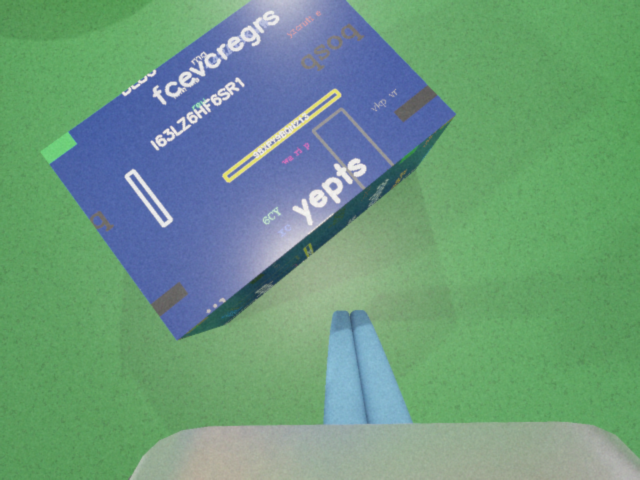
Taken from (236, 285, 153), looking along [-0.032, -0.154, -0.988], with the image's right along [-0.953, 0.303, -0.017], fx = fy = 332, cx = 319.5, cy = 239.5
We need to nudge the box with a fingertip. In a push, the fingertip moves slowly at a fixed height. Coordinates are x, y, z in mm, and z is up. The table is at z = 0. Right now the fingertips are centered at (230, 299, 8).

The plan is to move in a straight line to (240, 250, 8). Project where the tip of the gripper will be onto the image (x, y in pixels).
(294, 219)

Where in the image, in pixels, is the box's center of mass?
(262, 162)

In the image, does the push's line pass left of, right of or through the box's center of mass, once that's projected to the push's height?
Through it

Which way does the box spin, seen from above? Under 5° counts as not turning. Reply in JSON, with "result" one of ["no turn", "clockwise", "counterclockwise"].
{"result": "no turn"}
